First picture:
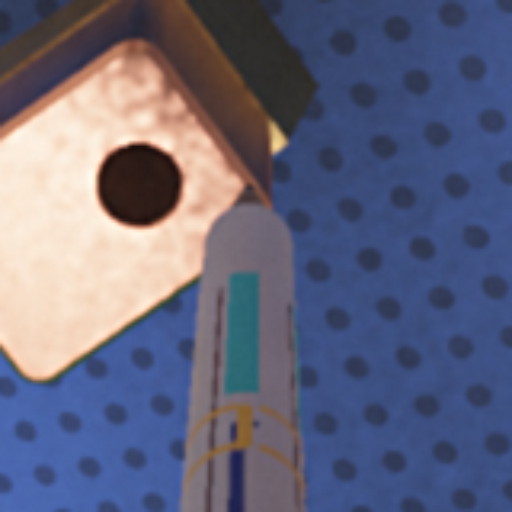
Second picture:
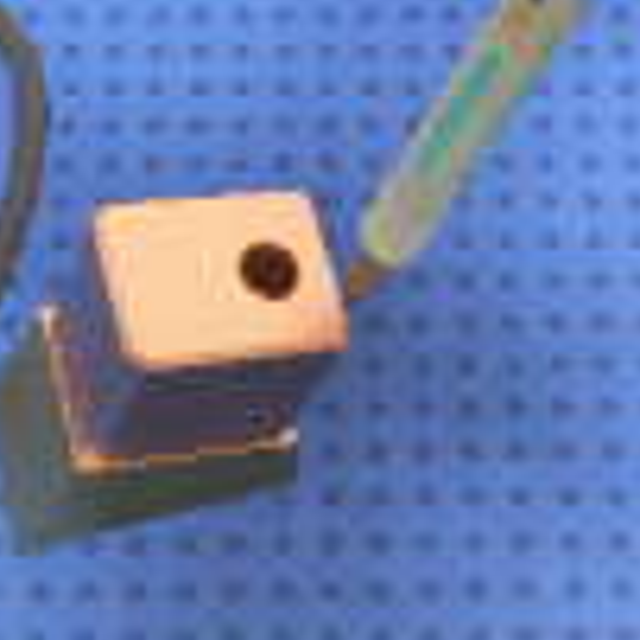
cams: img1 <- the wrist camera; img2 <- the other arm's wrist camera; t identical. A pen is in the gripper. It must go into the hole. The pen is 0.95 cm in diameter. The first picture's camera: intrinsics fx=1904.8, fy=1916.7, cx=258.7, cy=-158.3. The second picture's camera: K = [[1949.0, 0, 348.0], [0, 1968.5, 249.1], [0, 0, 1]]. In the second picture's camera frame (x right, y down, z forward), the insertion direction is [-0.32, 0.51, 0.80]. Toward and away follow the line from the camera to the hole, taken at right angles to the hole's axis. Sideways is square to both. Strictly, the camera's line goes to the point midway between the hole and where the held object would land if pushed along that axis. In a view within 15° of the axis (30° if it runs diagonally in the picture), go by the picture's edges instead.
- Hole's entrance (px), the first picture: (139, 185)
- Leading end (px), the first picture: (249, 187)
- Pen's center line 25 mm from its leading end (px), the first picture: (247, 259)
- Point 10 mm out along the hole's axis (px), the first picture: (133, 212)
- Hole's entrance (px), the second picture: (269, 270)
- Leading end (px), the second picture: (344, 306)
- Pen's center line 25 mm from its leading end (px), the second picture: (399, 222)
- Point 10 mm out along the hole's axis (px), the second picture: (289, 237)
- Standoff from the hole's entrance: 0.2 mm
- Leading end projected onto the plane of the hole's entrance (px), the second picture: (344, 306)
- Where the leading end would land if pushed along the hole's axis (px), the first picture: (249, 186)
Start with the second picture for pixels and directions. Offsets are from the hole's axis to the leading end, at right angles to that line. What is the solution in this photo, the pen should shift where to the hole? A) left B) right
A
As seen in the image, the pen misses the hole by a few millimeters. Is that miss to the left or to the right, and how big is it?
To the right, 12.9 mm
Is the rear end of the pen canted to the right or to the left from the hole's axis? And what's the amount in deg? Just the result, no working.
0°
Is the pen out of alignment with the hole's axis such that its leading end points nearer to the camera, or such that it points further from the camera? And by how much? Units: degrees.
0°
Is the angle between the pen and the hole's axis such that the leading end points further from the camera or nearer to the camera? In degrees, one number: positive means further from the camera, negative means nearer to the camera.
0
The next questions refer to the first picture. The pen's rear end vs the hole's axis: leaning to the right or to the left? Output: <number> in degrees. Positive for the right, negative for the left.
0
